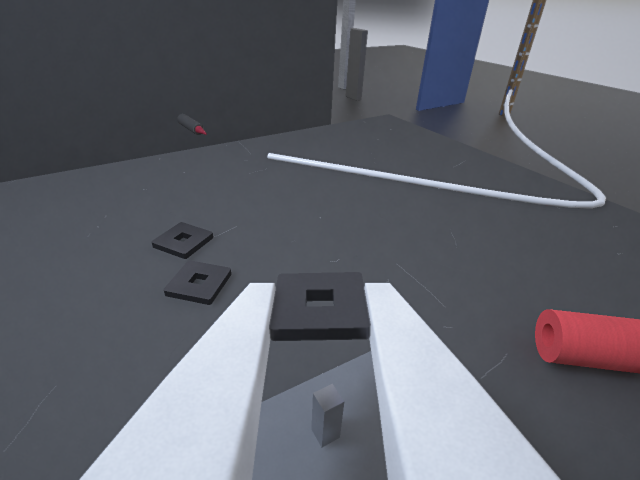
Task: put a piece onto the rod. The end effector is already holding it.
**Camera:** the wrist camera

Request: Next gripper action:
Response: Swing the piece's tail end 4 deg right and 7 deg closer to the camera, pivoting on its bottom. Twist it 30 deg counterclockwise, as seen from its tail end. Shift the piece 5.1 mm right and 8.0 mm closer to the camera. Then slide it straight on.
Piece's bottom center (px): (320, 309)
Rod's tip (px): (328, 397)
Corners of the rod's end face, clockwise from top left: (312, 393), (332, 383), (344, 401), (324, 411)
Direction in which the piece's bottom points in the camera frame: [0.03, 0.89, 0.46]
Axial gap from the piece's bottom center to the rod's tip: 37.7 mm
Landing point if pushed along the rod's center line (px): (316, 378)
